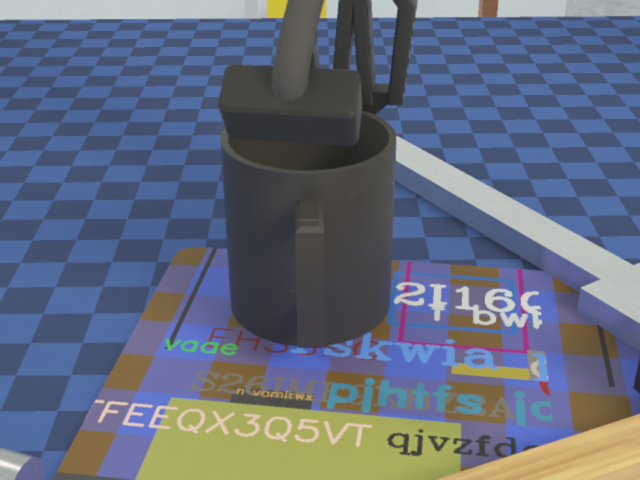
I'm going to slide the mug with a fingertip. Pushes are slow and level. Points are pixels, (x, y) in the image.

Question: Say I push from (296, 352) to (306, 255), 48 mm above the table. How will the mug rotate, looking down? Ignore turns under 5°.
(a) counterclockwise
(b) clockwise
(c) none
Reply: c
